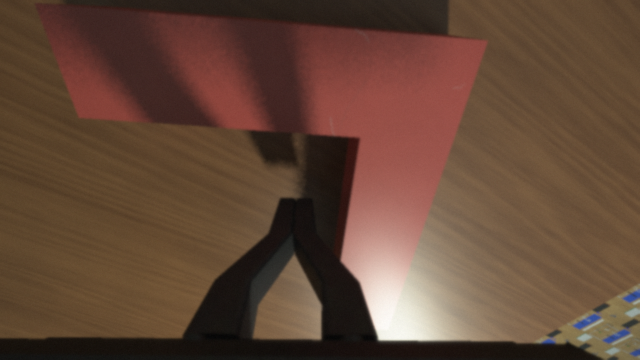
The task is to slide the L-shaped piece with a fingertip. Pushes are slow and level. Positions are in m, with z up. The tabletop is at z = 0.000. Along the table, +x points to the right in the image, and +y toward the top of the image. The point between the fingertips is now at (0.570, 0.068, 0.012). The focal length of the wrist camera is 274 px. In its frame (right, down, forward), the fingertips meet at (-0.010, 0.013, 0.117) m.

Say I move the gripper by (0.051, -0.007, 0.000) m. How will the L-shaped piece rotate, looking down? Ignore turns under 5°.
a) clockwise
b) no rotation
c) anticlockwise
c

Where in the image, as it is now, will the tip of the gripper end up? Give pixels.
(413, 223)

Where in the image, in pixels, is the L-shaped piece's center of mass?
(328, 162)

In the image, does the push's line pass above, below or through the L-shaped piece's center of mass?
Below it

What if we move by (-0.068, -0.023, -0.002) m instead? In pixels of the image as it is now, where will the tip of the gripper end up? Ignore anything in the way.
(156, 246)
